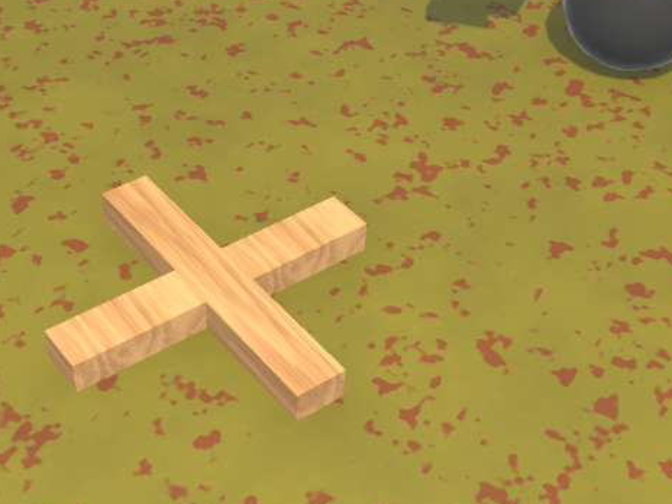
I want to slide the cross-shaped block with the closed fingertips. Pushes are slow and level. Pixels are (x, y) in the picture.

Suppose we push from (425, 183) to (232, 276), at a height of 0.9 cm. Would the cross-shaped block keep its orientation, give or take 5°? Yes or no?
Yes
